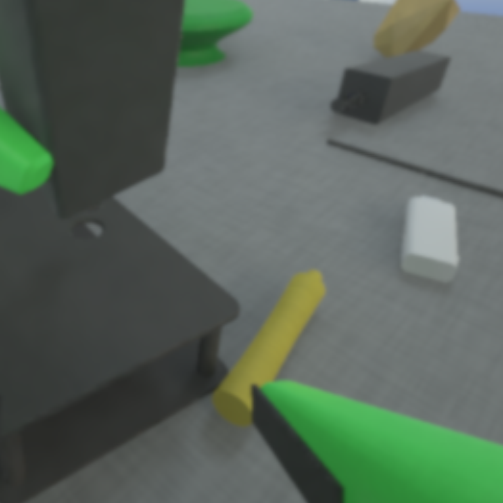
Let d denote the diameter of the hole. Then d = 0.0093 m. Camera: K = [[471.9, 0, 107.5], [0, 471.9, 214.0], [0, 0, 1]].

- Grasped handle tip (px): (89, 198)
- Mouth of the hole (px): (86, 227)
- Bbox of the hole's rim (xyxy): [70, 218, 101, 236]
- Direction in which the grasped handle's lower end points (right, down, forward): [-0.01, 0.43, 0.90]
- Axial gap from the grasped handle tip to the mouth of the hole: 13 mm
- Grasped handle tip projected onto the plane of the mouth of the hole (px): (91, 238)

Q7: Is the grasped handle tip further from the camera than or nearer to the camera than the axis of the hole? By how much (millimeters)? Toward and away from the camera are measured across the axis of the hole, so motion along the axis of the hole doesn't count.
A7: Nearer, 6 mm

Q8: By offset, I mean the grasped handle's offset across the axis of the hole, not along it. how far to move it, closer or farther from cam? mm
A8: farther, 6 mm

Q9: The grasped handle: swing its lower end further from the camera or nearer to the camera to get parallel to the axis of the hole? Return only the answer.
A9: Nearer

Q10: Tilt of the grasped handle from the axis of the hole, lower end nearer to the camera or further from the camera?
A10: Further

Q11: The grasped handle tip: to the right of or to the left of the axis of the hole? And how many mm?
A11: Right, 1 mm

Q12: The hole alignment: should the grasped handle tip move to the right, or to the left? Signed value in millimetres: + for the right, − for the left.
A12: -1
